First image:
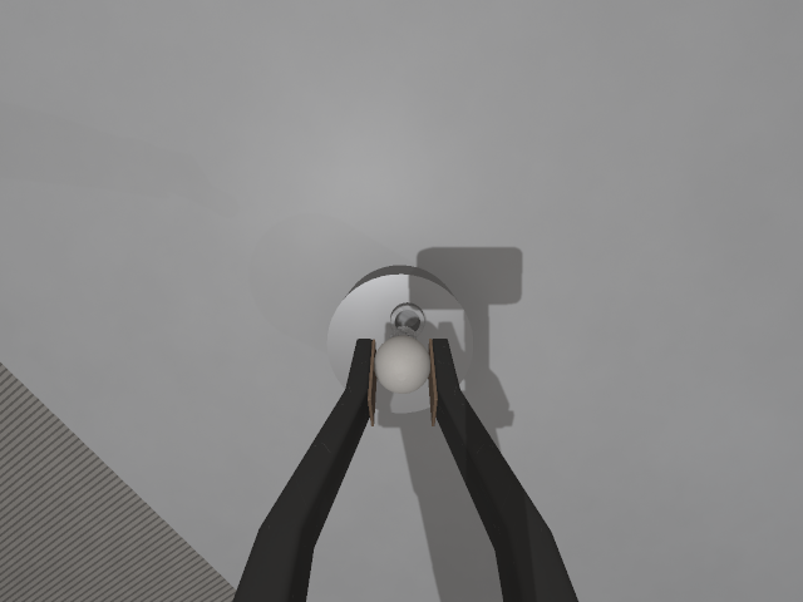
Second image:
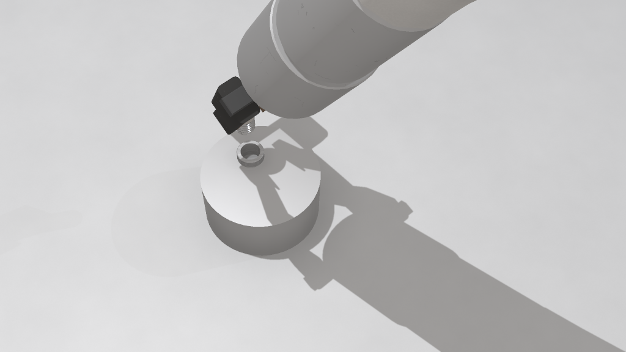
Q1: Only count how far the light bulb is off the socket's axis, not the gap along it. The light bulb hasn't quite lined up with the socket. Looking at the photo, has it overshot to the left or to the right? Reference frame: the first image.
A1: It has overshot to the left.
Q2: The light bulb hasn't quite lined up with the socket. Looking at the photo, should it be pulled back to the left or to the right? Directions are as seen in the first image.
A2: It should be pulled back to the right.
